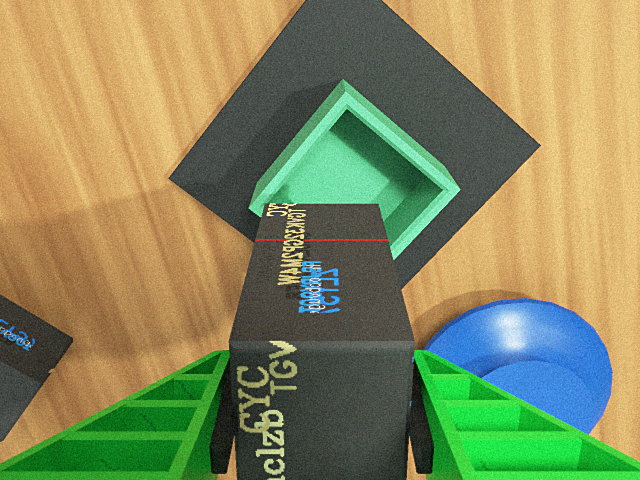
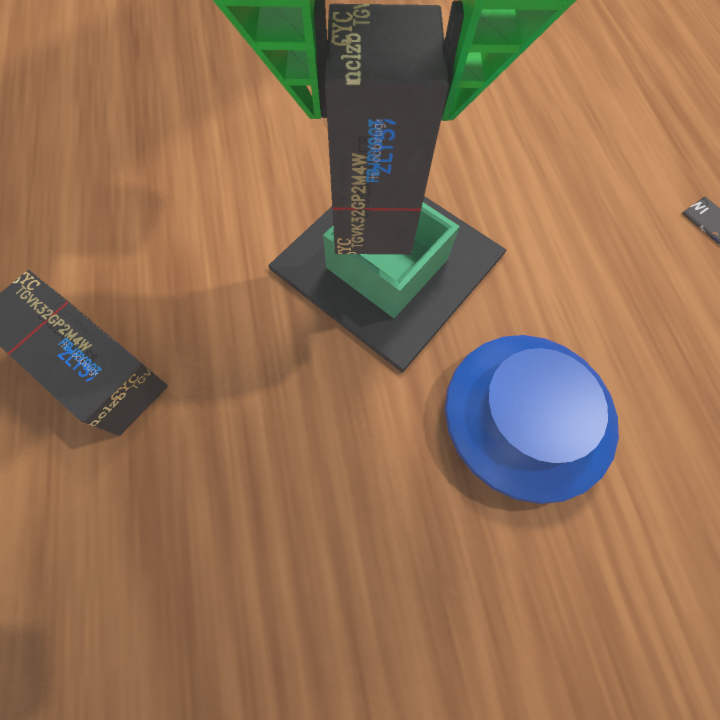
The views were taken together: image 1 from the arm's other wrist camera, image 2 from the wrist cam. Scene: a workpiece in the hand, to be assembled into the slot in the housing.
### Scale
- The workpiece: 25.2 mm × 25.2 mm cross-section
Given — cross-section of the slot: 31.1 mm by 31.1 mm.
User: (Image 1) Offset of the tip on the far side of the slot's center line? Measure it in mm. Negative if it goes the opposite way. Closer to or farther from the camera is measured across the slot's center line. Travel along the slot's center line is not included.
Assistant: 8.1
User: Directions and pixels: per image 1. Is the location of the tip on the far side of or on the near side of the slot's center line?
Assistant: Far side
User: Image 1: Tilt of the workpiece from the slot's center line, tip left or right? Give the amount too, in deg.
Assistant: 0.0°
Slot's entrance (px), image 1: (354, 199)
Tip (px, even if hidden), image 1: (321, 254)
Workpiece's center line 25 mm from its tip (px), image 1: (321, 304)
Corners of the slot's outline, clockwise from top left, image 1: (347, 109), (443, 191), (360, 280), (265, 206)
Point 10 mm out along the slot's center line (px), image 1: (356, 212)
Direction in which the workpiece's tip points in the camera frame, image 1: [0.00, -0.36, 0.93]
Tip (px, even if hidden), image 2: (372, 224)
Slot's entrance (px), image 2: (391, 230)
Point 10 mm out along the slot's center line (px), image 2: (394, 213)
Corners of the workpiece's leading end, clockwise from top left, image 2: (338, 196), (406, 196), (408, 254), (337, 253)
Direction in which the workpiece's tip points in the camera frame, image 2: [-0.01, 0.37, 0.93]
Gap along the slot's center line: 14.8 mm
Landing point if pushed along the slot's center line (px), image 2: (370, 249)
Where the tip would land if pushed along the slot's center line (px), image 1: (321, 232)
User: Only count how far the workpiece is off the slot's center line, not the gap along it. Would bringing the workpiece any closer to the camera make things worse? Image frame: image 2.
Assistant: Yes
